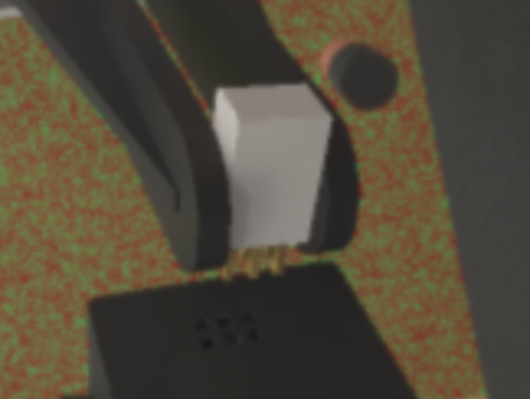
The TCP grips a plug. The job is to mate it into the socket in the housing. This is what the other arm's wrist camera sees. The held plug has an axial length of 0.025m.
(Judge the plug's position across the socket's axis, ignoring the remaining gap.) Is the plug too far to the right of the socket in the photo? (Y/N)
Y

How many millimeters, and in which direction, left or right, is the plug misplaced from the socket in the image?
1.6 mm, right

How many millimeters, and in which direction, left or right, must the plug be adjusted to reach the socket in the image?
1.6 mm, left

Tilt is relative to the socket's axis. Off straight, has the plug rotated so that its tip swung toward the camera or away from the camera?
Toward the camera
